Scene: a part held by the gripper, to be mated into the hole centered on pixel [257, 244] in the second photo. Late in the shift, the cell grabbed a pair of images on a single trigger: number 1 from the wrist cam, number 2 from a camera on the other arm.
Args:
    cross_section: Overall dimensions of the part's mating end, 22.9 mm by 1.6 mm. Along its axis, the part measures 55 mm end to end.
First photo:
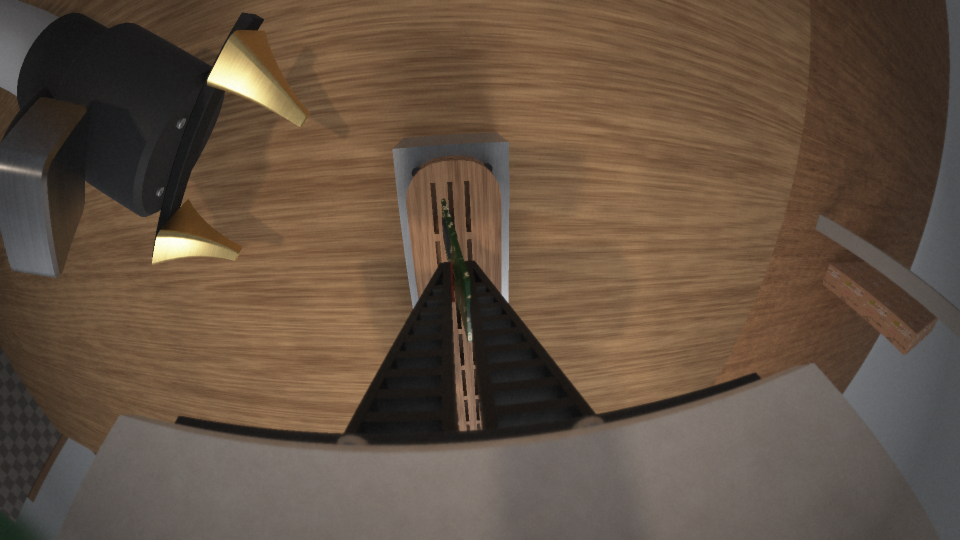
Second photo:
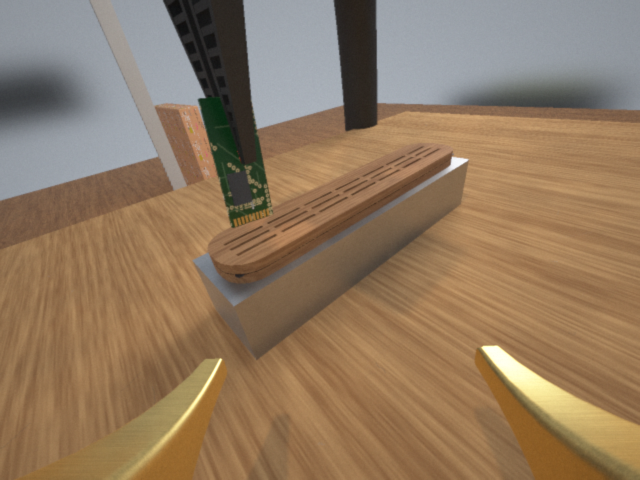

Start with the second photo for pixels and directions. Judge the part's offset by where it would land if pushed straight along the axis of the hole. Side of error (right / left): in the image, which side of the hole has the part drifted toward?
Right

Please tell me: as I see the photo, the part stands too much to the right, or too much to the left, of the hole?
Too much to the right

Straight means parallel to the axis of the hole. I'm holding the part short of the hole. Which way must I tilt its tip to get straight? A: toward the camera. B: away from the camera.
B

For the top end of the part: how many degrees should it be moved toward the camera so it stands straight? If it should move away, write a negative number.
+9°

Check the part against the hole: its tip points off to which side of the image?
Left

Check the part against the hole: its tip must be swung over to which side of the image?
Right

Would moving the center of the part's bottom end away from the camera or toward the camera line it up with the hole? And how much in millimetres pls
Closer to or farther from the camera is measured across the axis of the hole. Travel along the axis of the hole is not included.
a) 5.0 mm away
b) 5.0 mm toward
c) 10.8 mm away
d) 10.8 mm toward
b

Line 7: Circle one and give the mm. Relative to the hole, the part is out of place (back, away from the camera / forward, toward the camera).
Back, away from the camera, 5.0 mm
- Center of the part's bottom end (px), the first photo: [444, 224]
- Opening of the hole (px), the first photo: [434, 209]
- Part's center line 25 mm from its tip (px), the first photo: [453, 256]
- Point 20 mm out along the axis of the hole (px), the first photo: [433, 225]
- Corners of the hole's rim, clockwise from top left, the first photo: [430, 183], [435, 182], [439, 233], [434, 234]
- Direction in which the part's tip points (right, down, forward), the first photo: [-0.21, -0.56, 0.80]
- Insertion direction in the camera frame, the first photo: [-0.09, -0.48, 0.87]
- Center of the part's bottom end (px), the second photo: [253, 220]
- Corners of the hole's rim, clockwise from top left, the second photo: [235, 254], [275, 233], [277, 235], [238, 256]
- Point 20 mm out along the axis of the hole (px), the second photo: [246, 209]
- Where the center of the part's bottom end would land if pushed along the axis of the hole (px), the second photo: [258, 239]
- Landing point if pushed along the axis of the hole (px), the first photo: [444, 215]
